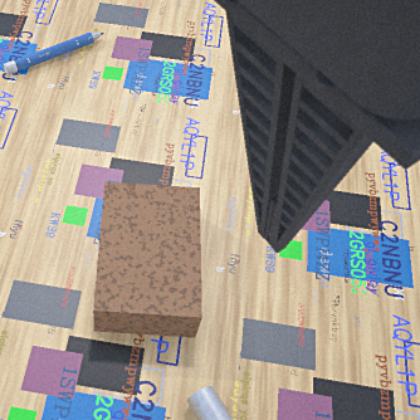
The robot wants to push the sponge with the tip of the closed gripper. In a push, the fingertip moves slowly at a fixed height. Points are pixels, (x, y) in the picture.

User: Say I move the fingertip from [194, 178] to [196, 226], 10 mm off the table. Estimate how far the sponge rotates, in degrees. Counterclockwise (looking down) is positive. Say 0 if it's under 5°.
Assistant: -17
